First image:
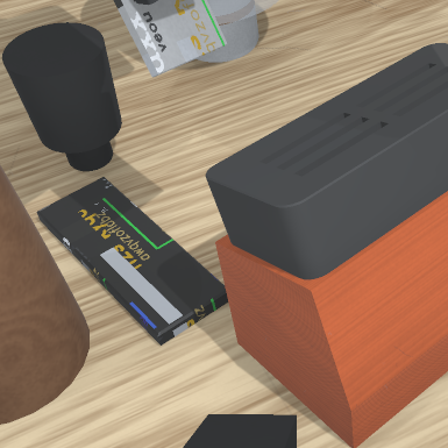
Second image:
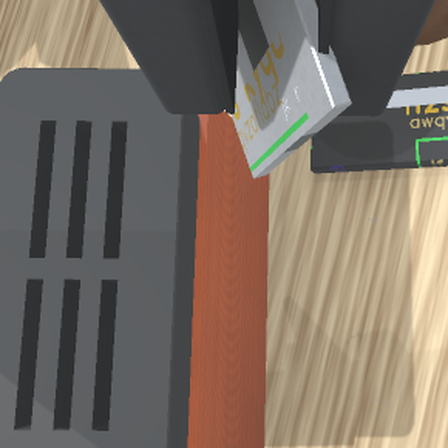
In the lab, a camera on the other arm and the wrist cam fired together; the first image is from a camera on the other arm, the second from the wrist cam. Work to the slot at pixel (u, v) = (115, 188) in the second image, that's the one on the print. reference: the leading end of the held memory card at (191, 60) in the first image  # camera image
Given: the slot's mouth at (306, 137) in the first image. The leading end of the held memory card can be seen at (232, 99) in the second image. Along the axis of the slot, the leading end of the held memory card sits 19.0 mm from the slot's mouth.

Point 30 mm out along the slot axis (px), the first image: (266, 2)
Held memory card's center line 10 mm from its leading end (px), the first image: (170, 16)
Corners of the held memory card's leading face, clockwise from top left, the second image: (199, 23), (212, 21), (266, 175), (253, 179)
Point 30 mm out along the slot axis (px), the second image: (41, 133)
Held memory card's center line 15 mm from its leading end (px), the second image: (257, 58)
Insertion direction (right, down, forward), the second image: [-0.01, 0.17, 0.99]
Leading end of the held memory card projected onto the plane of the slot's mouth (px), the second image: (244, 140)
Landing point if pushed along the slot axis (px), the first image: (220, 137)
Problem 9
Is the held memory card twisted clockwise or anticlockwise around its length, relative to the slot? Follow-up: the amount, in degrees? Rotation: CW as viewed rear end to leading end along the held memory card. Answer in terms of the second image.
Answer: 21° anticlockwise
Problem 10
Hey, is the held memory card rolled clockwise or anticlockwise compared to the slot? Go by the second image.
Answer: Anticlockwise
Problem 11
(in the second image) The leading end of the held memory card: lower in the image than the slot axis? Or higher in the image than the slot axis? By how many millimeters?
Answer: 8.9 mm higher
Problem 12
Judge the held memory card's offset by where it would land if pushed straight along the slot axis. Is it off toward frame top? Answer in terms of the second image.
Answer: Yes
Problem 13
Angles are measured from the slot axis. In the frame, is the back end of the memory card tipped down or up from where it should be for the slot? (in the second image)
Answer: down
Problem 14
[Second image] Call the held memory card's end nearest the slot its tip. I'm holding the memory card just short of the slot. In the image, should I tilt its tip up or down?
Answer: Down
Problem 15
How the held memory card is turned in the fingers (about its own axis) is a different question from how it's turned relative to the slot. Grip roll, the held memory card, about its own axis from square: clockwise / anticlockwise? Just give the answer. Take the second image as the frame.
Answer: Anticlockwise
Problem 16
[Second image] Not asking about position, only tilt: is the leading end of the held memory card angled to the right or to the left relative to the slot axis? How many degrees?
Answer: 18° left
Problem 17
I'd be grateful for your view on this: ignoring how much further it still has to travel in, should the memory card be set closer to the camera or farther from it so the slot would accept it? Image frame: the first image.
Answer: closer
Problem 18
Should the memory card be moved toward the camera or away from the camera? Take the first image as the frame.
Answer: toward the camera
